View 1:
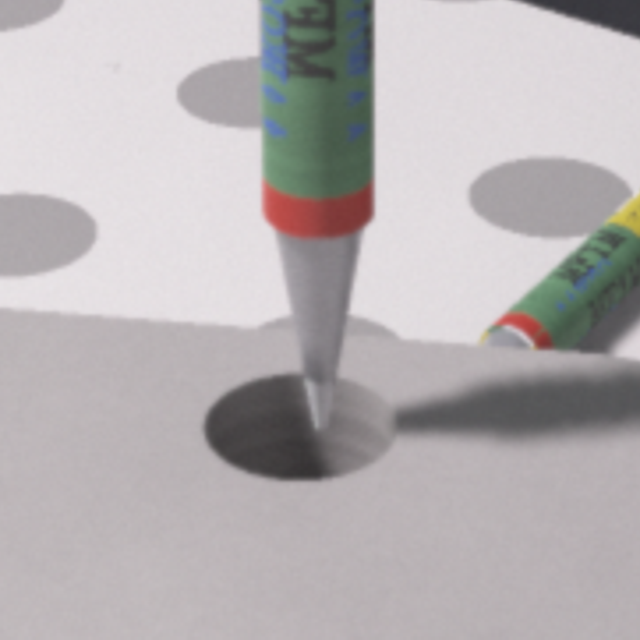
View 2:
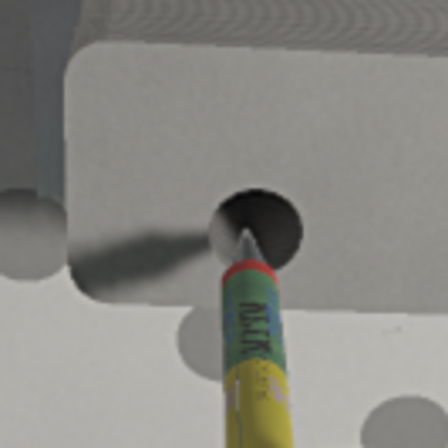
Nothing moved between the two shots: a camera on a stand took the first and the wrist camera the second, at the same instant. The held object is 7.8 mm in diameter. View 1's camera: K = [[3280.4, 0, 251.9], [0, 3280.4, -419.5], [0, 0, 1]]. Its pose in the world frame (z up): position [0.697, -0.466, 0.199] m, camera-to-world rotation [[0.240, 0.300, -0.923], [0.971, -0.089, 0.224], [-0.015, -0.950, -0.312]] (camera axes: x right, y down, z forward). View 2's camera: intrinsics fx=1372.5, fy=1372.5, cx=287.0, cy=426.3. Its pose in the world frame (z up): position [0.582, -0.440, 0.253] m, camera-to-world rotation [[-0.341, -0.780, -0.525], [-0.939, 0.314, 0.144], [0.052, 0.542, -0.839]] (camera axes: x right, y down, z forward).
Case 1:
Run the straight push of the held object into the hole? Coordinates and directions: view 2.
Yes. It's lined up and straight, so push it straight in.
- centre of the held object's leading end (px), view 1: (321, 427)
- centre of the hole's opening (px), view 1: (300, 425)
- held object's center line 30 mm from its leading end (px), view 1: (317, 42)
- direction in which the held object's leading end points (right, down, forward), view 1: [0.01, 0.95, 0.31]
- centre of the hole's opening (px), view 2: (255, 232)
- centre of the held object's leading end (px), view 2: (245, 231)
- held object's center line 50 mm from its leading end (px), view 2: (257, 417)
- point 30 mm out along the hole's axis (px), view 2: (263, 332)
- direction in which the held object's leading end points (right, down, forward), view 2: [-0.05, -0.55, 0.84]
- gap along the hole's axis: 0.2 mm
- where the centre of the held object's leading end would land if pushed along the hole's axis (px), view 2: (245, 230)
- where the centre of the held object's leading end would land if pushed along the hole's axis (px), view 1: (321, 429)
